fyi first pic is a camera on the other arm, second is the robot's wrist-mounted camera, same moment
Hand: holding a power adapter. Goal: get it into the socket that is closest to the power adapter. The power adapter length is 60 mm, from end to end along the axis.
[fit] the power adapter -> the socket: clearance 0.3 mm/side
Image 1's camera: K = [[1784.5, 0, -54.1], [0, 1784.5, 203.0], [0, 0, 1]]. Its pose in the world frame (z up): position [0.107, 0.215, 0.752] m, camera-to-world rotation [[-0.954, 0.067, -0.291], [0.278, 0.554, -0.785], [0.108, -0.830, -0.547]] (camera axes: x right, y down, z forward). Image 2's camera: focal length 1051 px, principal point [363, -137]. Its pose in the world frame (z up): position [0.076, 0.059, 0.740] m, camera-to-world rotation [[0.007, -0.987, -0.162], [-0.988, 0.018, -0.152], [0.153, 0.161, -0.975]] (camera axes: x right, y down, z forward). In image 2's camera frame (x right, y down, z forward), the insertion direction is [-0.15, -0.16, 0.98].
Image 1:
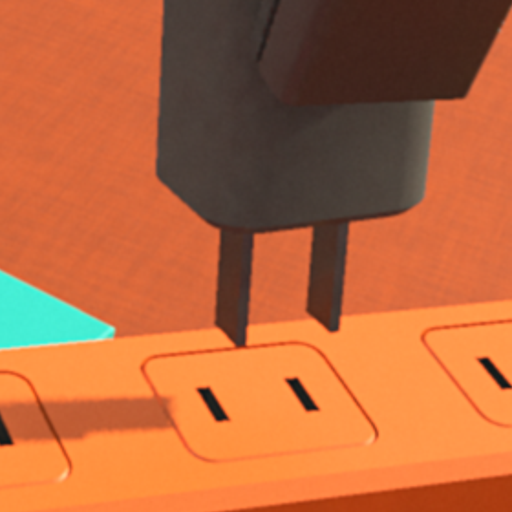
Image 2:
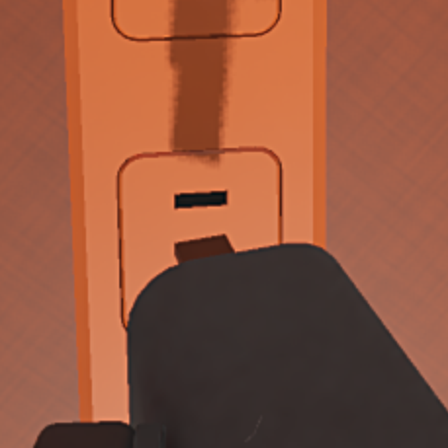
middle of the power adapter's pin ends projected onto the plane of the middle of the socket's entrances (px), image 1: [258, 399]
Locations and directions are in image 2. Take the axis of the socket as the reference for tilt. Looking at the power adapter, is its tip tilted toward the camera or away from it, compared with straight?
away
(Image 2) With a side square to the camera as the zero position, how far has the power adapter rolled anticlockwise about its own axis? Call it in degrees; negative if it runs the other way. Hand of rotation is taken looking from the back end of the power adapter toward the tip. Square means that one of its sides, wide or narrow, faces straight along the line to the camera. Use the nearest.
-20
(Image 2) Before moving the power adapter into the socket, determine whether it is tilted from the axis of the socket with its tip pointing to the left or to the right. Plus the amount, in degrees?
left, 12 degrees
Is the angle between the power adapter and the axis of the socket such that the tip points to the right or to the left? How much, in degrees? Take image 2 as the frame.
left, 12 degrees
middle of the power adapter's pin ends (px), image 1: [276, 330]
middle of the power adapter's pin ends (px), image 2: [200, 292]
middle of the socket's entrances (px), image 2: [201, 244]
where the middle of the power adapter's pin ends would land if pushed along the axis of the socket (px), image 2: [200, 244]
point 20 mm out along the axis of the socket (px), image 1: [290, 273]
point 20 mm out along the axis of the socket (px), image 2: [202, 335]
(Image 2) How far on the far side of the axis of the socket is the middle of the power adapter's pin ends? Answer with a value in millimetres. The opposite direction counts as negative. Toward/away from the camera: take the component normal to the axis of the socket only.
0.0
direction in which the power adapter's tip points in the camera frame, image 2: [-0.36, -0.10, 0.93]
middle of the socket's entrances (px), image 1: [257, 399]
